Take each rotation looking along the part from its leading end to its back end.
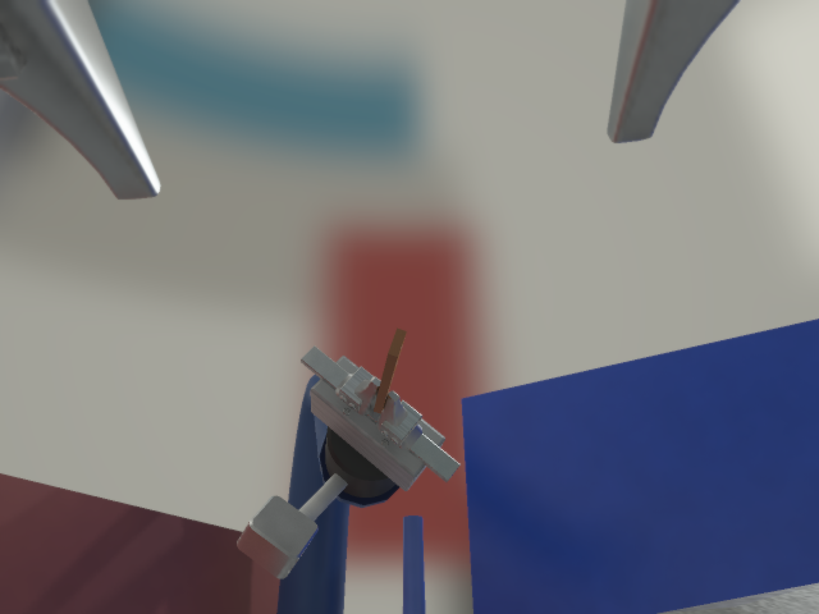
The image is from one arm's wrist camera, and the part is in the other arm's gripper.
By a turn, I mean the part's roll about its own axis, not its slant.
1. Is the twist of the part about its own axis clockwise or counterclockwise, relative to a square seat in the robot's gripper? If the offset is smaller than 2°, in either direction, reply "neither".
Counterclockwise
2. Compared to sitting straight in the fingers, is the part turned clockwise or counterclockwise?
Counterclockwise
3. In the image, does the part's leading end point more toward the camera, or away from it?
Toward
